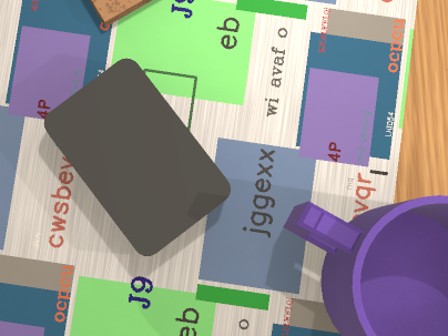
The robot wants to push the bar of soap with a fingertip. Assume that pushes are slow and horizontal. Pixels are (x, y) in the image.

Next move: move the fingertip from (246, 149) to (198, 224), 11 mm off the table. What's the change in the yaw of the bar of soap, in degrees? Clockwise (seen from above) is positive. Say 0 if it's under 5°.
31
